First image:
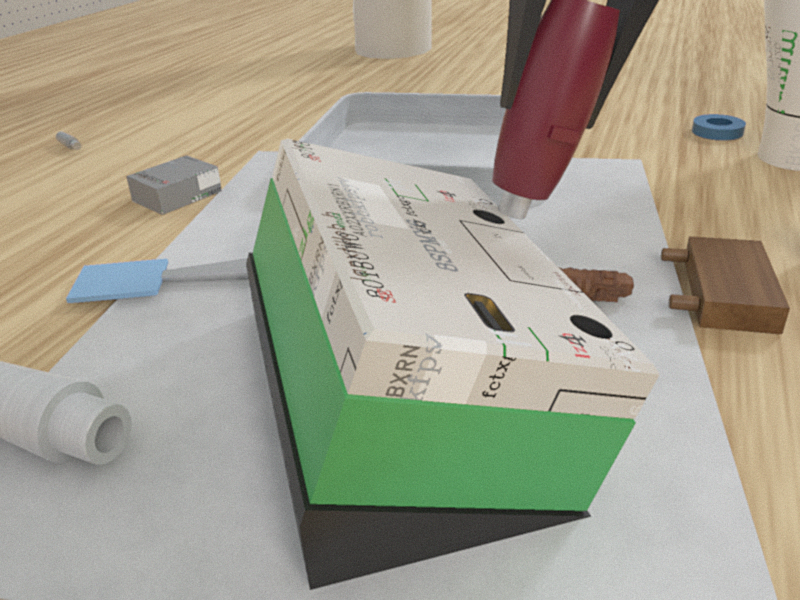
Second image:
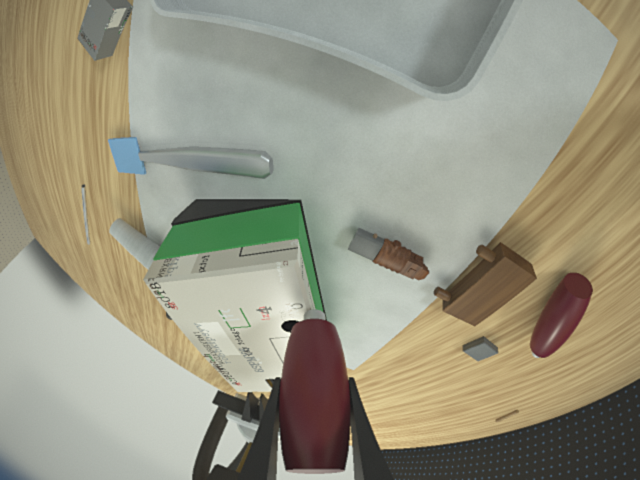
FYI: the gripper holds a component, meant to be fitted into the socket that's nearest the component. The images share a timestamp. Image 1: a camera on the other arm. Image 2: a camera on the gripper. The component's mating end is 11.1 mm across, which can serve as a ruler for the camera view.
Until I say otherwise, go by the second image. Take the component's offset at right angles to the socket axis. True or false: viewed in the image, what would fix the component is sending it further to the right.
False

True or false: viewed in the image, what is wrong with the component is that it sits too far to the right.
True

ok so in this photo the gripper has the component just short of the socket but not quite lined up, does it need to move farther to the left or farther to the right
farther to the left

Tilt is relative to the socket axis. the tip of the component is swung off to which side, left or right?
right

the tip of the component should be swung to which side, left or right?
left

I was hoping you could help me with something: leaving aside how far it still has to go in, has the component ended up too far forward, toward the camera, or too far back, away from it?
forward

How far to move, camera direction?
10.1 mm away from the camera.

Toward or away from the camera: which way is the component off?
Toward the camera
